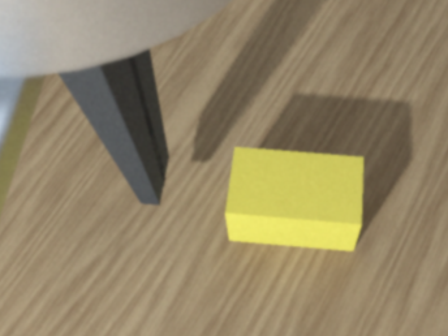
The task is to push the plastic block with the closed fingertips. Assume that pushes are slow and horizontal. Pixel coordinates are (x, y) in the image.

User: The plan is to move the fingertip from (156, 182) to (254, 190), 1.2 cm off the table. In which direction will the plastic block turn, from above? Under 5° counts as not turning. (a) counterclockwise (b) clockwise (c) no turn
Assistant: c
